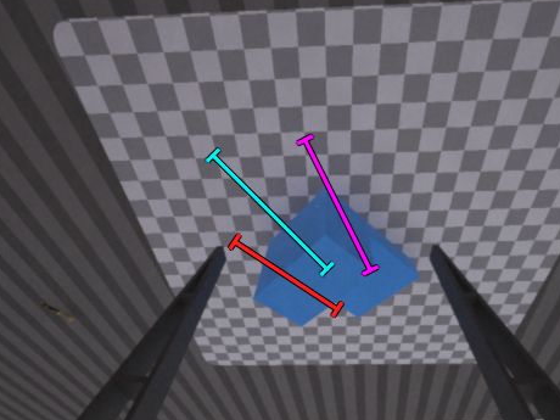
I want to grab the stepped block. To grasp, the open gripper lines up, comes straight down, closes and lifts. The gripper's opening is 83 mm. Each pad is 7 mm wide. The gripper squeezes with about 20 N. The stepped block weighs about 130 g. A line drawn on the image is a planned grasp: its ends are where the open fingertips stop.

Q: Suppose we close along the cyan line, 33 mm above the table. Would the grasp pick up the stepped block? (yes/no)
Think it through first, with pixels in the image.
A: Open fingertips: (212, 155) and (327, 268)
Way in: a finger hits the stepped block at (324, 297).
Answer: no
